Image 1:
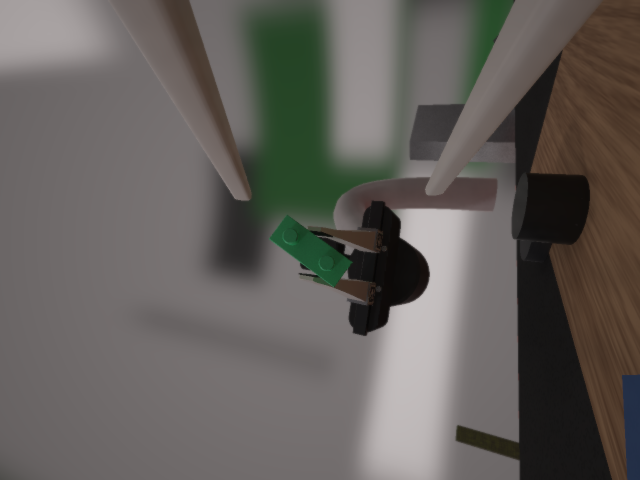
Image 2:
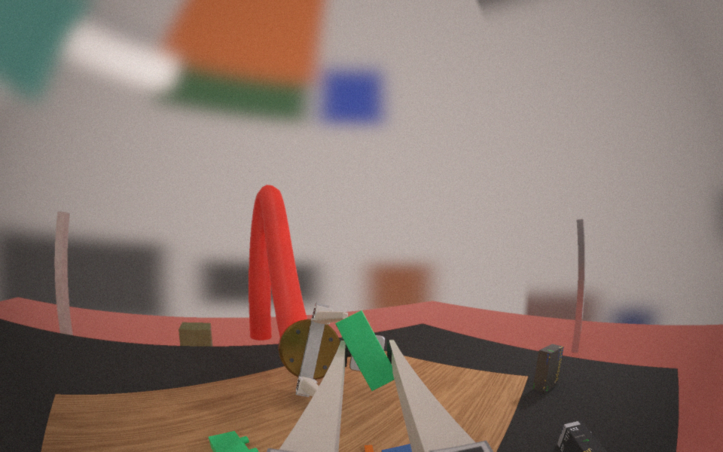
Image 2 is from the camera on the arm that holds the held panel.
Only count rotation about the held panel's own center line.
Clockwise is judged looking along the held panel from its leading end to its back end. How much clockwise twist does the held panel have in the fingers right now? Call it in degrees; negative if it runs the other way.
+28

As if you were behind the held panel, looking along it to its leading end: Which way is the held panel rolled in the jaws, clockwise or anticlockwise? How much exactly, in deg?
28° anticlockwise

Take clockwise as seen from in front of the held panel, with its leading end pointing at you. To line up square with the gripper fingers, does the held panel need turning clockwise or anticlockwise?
anticlockwise

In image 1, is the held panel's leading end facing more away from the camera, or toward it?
toward
